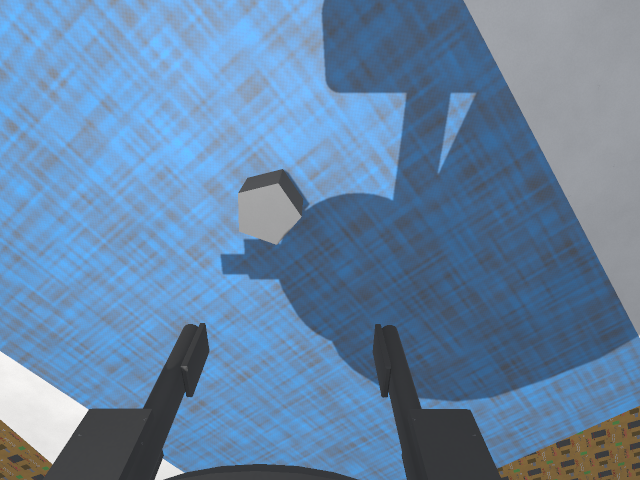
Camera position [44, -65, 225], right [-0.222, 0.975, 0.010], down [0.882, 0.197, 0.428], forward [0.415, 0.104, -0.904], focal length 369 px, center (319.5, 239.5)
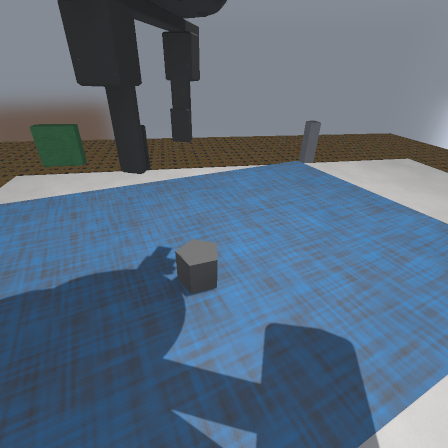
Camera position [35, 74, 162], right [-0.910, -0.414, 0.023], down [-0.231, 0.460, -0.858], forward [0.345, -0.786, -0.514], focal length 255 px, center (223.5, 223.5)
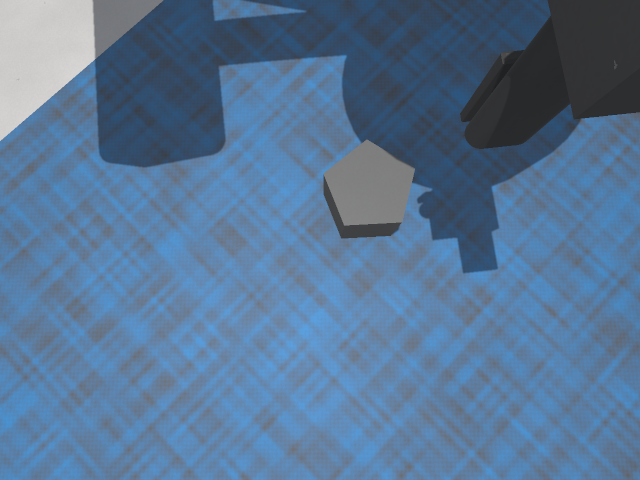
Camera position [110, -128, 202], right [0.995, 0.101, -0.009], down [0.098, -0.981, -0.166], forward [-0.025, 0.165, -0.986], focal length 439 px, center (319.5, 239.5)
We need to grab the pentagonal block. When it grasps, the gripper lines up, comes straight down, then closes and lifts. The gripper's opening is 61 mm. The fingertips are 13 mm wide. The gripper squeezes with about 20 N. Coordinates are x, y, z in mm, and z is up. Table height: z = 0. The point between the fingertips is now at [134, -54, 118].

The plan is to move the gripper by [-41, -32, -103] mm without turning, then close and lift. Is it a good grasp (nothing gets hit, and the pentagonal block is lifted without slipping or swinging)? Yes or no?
No

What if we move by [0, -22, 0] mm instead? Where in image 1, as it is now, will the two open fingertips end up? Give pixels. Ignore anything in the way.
[147, 326] and [316, 327]

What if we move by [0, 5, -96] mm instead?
[258, 232] and [359, 233]

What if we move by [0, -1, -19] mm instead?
[218, 306] and [365, 307]
